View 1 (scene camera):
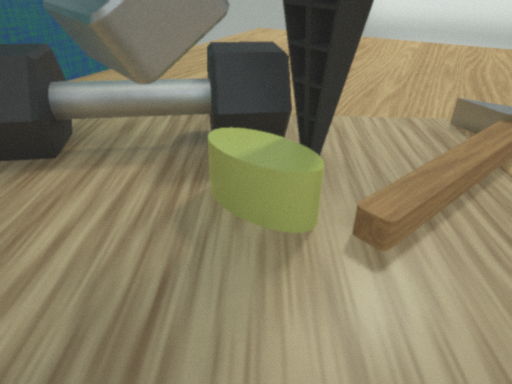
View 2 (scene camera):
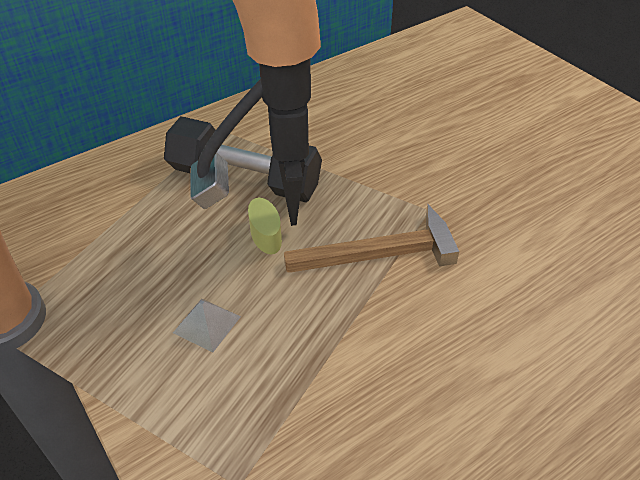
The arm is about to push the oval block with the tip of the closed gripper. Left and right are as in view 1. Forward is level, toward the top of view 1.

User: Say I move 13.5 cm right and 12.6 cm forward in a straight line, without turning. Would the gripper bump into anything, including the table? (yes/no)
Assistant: no
